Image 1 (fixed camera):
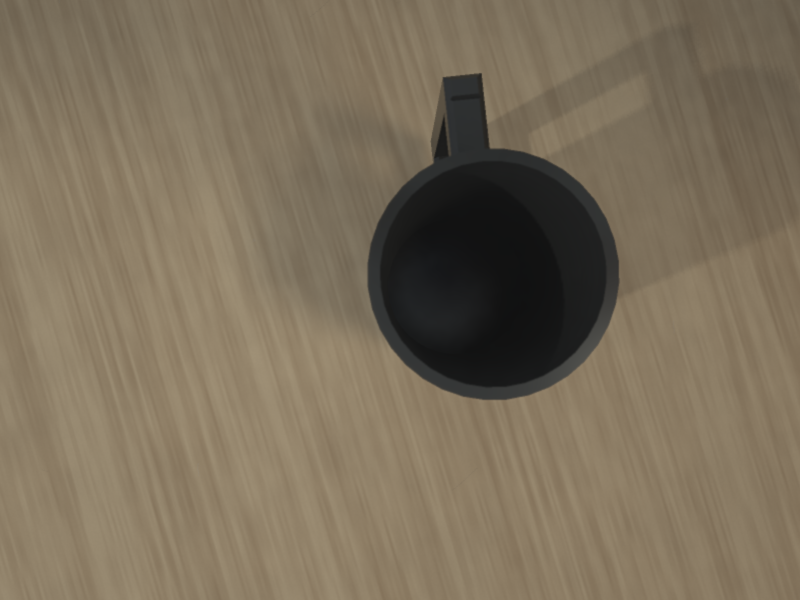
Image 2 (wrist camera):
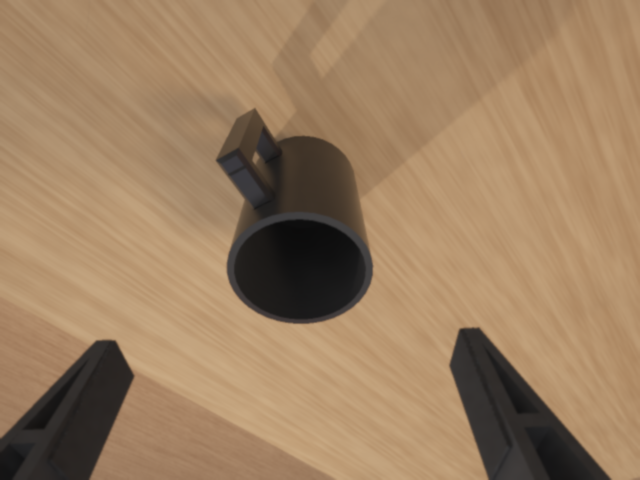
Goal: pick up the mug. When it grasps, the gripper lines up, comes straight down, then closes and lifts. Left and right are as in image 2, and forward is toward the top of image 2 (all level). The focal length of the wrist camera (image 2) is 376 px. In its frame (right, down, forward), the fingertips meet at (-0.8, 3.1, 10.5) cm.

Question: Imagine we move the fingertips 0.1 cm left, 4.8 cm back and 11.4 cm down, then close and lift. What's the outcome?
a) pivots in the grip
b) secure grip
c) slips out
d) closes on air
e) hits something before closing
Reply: b

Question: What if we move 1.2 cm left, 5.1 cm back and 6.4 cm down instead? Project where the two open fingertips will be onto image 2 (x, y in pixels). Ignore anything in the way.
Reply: (184, 314) and (367, 307)

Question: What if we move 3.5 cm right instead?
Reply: (253, 356) and (580, 345)

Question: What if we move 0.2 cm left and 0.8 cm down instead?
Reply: (131, 334) and (438, 324)

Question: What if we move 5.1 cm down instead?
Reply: (178, 248) and (413, 240)
